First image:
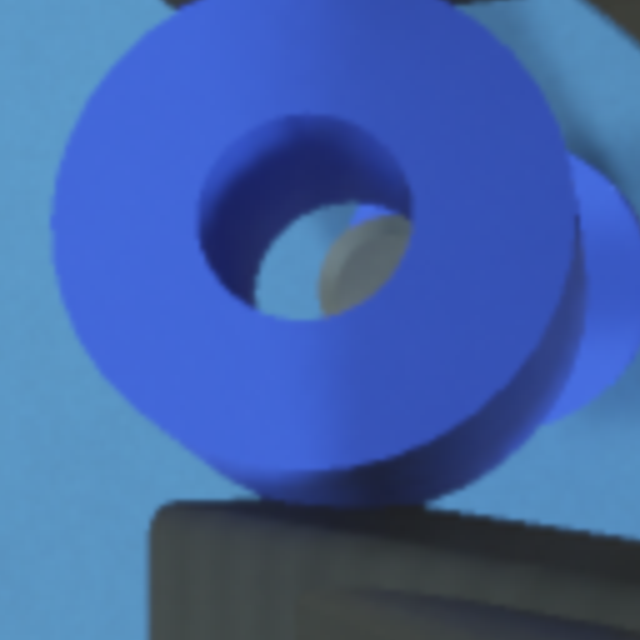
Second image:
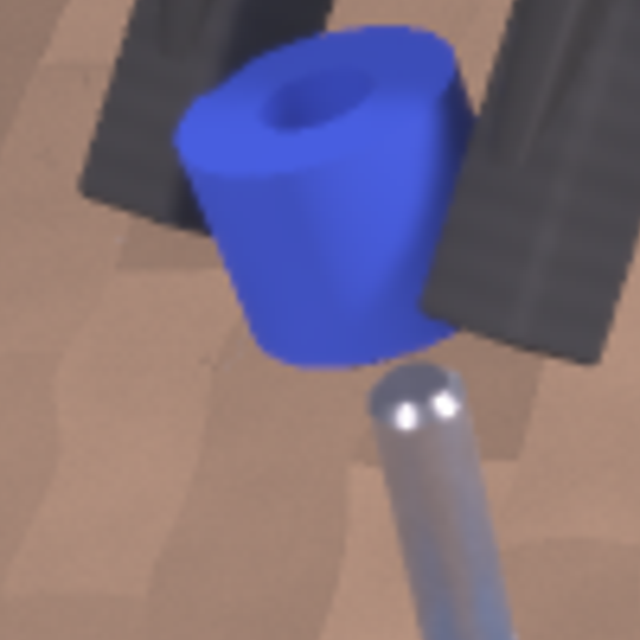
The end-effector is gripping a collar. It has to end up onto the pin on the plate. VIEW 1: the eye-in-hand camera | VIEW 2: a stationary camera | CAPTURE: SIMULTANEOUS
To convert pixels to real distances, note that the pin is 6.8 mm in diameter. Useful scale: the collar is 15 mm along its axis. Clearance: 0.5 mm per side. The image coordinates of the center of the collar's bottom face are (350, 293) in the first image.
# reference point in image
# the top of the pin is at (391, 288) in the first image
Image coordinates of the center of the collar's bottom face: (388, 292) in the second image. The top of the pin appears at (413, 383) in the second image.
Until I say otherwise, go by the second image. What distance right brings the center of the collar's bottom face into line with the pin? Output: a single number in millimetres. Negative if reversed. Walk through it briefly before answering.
Leading end at (388, 292), pin at (413, 383)
Gap along the axis ≈ 8.5 mm
Pushed straight on, it lands at (409, 389)
Its miss has a component of 5.1 px left
Scale that way ≈ 14.66 px/mm
Offset = 5.1 / 14.66 = 0.3 mm
Answer: +0.3

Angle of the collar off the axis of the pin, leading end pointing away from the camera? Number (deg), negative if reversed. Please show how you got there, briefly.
If it were straight, the collar would be seen about 53° from end-on
It's seen about 62° from end-on
Its rear end leans 62 - 53 = 9° away from the camera, so its leading end points toward the camera
Answer: -9

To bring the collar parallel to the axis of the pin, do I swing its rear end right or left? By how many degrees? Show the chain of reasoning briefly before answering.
Leading end at (388, 292)
10 mm back along its center line: (340, 165)
If it were straight, that would be at (362, 172)
The difference has a component of 19.3 px left
At about 15.36 px/mm, that's 19.3 / 15.36 = 1.3 mm
Its rear end leans asin(1.3 / 10) = 7° that way, so its leading end points right
Answer: Right, 7°
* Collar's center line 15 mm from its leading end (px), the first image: (303, 216)
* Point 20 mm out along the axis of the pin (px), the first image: (324, 292)
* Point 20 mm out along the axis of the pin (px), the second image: (362, 148)
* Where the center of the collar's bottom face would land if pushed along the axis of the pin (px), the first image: (376, 291)
